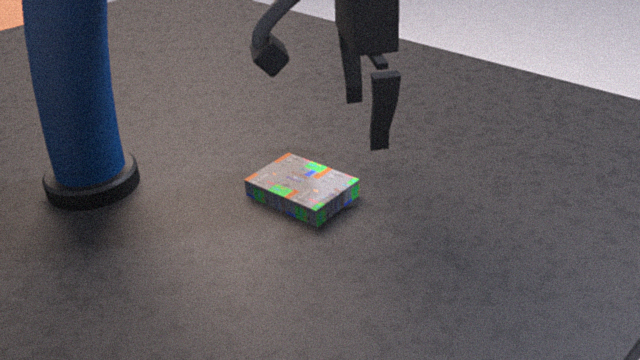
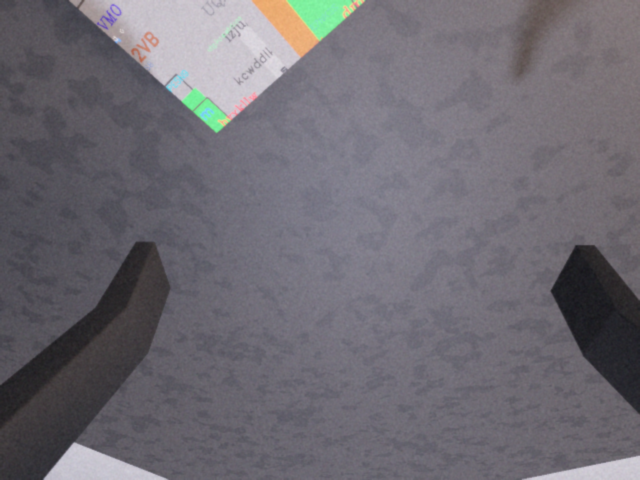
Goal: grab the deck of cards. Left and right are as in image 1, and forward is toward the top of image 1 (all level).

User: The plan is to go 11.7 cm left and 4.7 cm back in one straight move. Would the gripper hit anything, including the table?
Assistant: No.
